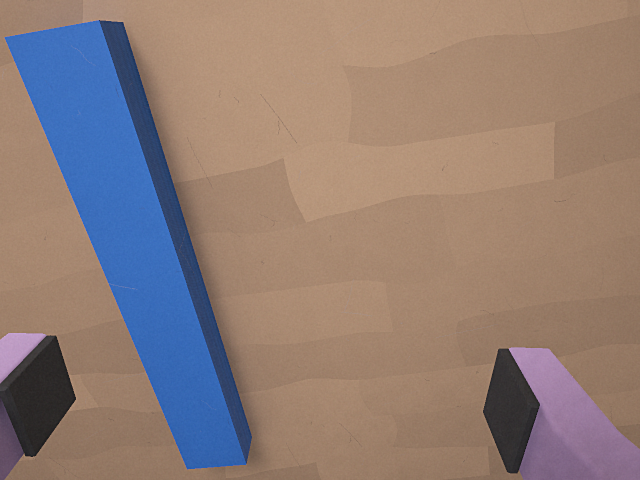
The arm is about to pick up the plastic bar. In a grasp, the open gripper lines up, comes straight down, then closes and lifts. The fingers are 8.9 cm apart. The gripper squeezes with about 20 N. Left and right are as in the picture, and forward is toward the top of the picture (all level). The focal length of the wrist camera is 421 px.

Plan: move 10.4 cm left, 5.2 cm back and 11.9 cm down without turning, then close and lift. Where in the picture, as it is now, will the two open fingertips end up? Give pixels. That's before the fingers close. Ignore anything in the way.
(27, 282) and (195, 286)

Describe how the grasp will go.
A finger hits the plastic bar on the way in.

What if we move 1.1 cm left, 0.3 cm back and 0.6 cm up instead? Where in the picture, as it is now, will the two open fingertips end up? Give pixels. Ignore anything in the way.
(2, 395) and (441, 409)

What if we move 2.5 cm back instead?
(94, 448) and (471, 461)

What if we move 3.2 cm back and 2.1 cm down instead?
(137, 401) and (445, 411)

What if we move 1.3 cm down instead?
(98, 329) and (471, 340)

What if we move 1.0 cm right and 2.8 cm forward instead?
(82, 251) and (571, 264)

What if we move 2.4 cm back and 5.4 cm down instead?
(172, 312) and (425, 319)
